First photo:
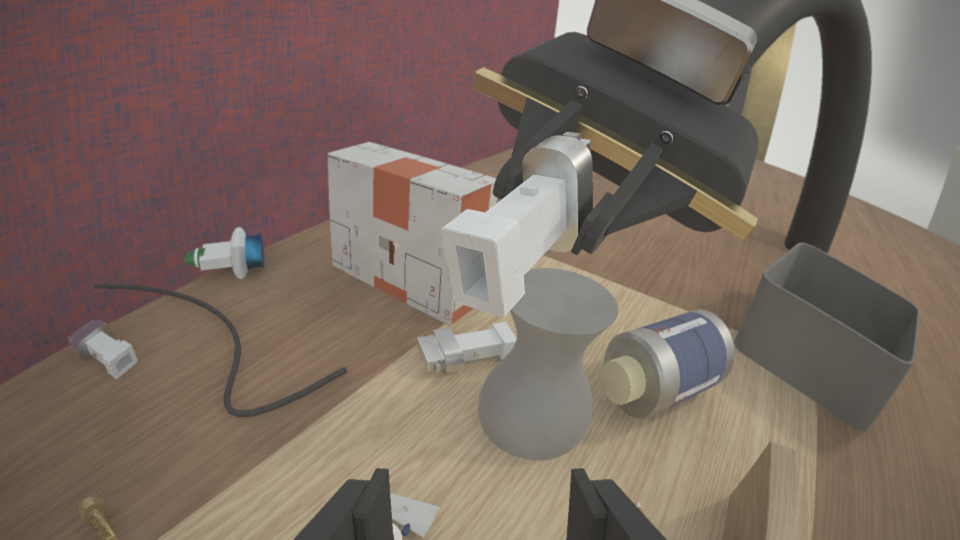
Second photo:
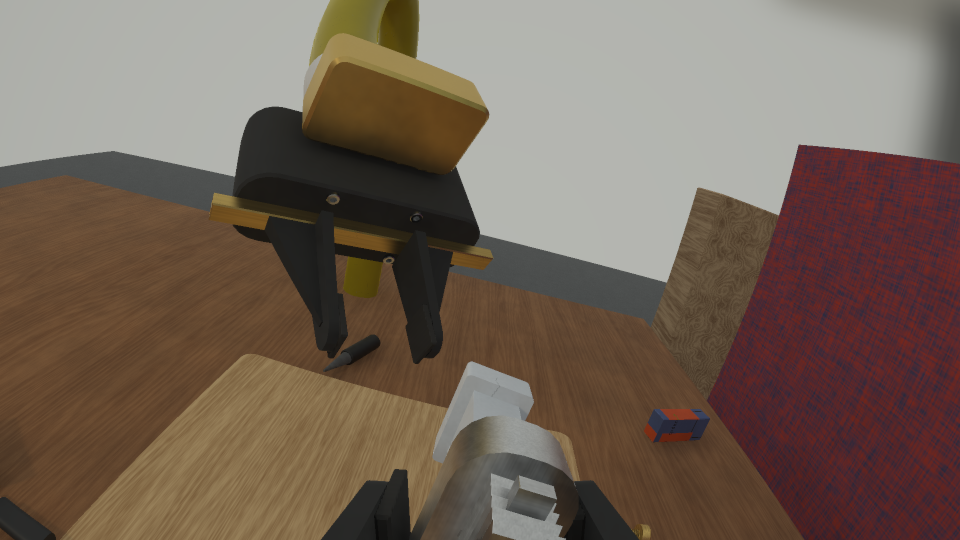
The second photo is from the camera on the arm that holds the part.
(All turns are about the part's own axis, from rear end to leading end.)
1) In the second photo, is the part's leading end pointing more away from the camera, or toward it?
away

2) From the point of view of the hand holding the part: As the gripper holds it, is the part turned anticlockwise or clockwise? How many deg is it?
clockwise, 22°

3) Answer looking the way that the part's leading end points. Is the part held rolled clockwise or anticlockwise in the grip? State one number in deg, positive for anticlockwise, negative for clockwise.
-22
